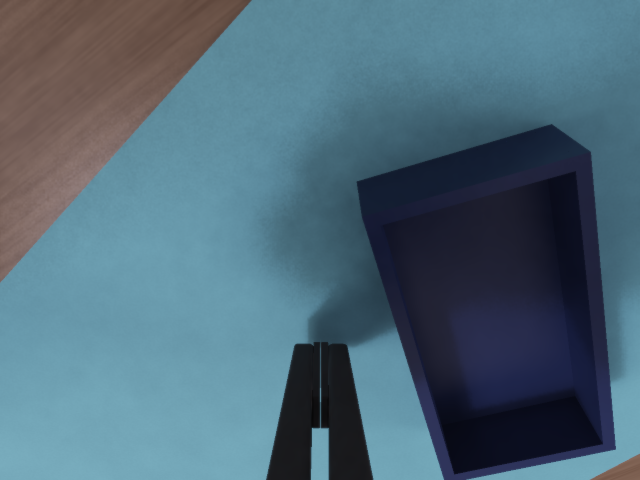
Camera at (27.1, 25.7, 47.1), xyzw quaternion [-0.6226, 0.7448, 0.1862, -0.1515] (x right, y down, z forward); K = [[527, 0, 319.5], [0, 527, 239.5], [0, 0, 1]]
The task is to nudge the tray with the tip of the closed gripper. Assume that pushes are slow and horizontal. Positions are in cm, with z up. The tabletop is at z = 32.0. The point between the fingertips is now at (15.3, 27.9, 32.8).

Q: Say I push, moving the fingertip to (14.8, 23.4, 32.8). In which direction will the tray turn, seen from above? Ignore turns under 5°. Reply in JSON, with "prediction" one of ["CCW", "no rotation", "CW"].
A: {"prediction": "CCW"}

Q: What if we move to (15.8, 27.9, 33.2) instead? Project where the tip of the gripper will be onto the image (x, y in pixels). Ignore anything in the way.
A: (318, 351)

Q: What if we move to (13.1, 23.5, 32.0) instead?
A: (447, 371)

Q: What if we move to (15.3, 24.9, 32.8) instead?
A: (408, 343)
